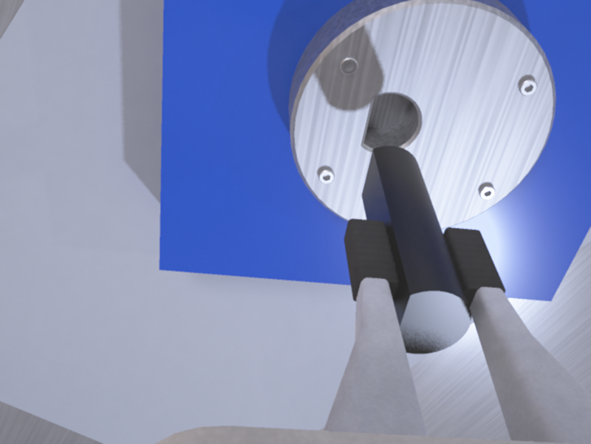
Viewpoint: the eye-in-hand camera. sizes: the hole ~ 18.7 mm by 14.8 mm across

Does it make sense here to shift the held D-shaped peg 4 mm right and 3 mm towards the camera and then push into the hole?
Yes. It's already straight, so go ahead.

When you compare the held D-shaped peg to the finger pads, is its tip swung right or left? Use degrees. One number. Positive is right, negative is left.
0
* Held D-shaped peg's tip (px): [385, 174]
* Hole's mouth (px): [387, 124]
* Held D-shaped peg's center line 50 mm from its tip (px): [421, 305]
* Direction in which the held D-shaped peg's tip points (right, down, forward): [-0.04, -0.61, 0.80]
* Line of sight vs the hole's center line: 30°
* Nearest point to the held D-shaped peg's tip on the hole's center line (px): [398, 161]
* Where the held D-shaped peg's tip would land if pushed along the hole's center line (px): [375, 137]
